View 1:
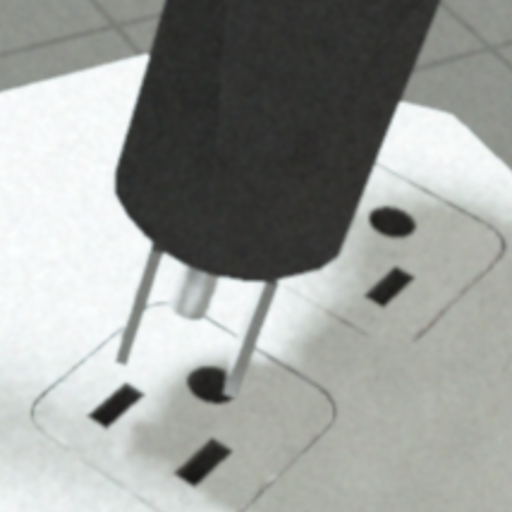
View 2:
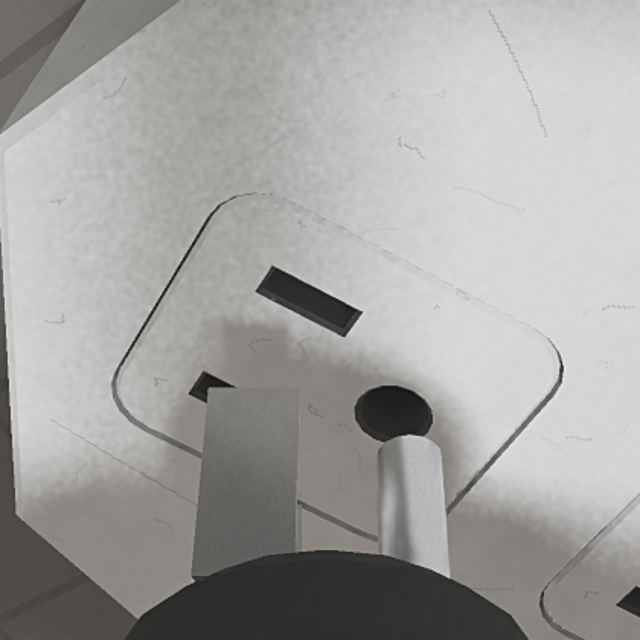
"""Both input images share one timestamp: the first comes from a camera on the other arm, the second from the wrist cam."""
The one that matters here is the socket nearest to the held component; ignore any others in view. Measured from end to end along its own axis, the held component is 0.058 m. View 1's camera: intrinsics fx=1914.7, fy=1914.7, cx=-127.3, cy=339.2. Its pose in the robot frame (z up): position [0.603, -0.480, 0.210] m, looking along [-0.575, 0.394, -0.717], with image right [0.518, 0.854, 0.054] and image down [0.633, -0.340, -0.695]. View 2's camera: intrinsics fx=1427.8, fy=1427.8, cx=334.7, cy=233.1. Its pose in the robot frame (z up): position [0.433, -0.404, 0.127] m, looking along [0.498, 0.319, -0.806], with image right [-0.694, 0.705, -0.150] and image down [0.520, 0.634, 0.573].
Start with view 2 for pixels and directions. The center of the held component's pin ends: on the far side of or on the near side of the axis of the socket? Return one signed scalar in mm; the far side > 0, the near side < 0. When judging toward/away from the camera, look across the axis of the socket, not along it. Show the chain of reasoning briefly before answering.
View 2: tip at (327, 452), socket at (329, 383)
View 1: tip at (182, 339), socket at (184, 410)
Let g be the gap along the axis, d the offset away from view 2's camera, and s the offset to the right in view 2
s ≈ 1.1 mm
In view 2 it looks 4.9 mm out along the axis: 0.67 g + 0.74 d - 0.01 s = 4.9
In view 1 it looks -2.3 mm across the axis (right is positive): 0.99 d + 0.12 s = -2.3
Solving: g = 10.0 mm, d = -2.5 mm
Answer: -2.5

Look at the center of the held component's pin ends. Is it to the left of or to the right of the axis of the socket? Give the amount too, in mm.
Right, 1.1 mm

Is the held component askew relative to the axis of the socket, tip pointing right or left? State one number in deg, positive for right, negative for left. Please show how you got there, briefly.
Tip at (327, 452)
10 mm back along its center line: (327, 564)
If it were straight, that would be at (305, 555)
The difference has a component of 23.9 px right
At about 14.86 px/mm, that's 23.9 / 14.86 = 1.6 mm
Its tail end leans asin(1.6 / 10) = 9° that way, so its tip points left
Answer: -9

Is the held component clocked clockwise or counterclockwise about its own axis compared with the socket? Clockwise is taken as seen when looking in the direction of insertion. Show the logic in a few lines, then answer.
Across its tip, its midline runs from (215, 452) to (440, 452)
Matched to the socket, that would run from (225, 416) to (425, 485)
So it's rolled about 28° counterclockwise
Answer: Counterclockwise
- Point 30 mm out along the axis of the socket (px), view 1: (232, 224)
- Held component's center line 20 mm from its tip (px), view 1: (230, 199)
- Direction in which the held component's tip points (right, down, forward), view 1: [-0.17, 0.77, 0.62]
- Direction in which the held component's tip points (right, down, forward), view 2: [0.00, -0.64, 0.77]
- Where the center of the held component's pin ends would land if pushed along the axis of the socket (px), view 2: (347, 363)
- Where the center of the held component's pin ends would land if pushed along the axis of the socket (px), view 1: (167, 397)

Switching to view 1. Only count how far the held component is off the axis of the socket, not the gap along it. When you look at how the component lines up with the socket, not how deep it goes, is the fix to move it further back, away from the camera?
No

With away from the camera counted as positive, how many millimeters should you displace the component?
-1.4 mm

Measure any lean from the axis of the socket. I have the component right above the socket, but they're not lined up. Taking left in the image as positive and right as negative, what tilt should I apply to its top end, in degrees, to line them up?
4°

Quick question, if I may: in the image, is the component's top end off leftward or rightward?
It is off 4° rightward.
